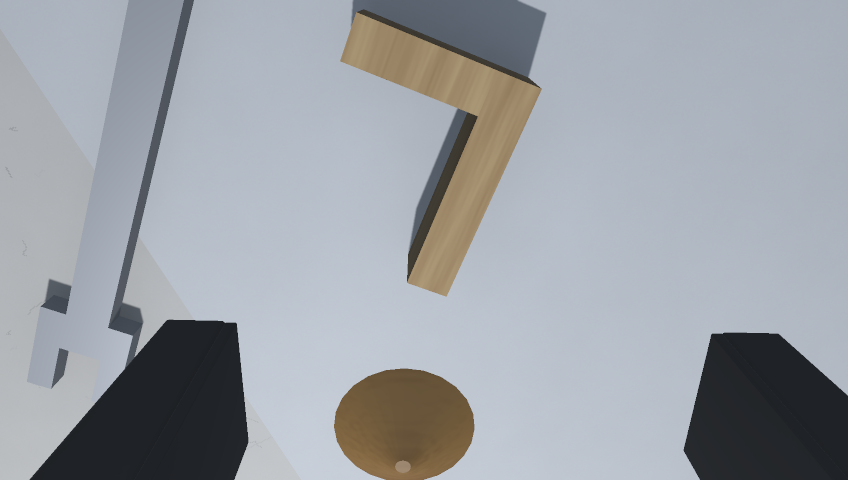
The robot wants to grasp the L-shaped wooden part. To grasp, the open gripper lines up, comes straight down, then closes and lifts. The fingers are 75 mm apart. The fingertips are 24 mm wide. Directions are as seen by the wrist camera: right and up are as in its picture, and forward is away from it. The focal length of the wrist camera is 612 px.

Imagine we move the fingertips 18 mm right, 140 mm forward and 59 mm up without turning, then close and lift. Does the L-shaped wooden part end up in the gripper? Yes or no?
Yes

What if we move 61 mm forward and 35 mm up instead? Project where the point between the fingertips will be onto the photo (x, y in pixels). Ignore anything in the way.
(453, 202)

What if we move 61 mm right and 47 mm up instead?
(841, 107)

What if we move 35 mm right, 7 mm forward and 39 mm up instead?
(661, 158)

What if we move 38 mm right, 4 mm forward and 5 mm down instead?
(691, 413)

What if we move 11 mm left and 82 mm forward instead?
(412, 322)

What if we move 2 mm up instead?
(471, 373)

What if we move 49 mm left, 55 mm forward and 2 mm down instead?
(261, 344)
